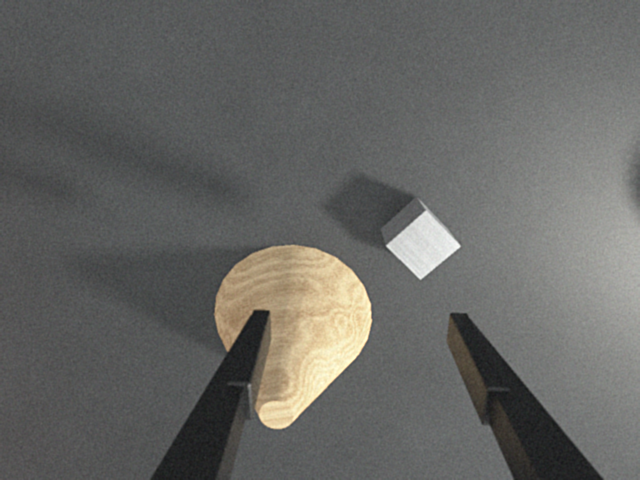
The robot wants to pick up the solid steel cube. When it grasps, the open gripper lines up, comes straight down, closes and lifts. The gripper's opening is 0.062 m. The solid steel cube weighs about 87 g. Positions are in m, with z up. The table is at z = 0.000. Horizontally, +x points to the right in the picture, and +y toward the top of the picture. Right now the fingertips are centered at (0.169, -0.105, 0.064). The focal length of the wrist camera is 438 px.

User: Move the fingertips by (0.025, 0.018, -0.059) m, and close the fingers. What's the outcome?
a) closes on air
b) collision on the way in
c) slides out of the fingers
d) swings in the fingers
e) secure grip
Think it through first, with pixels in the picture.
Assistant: Open fingertips: (339, 224) and (474, 226)
Their height above the table: 0.004 m
Way in: clear.
The fingers overlap it by 0.018 m from their tips.
Width at the pads: 0.030 m
Once gripped, the pads press on it head-on.
Weight: about 87 g
Center of mass: (418, 237), 0.003 m horizontally from the middle of where it's gripped
The pads can hold that.
Answer: e

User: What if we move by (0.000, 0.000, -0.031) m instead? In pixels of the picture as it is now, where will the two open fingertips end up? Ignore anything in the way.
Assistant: (280, 287) and (429, 289)

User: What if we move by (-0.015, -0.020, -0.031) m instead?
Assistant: (248, 327) and (391, 329)

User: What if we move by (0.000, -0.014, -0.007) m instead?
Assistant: (274, 347) and (439, 350)

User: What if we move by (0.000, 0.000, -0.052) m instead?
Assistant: (286, 265) and (420, 267)
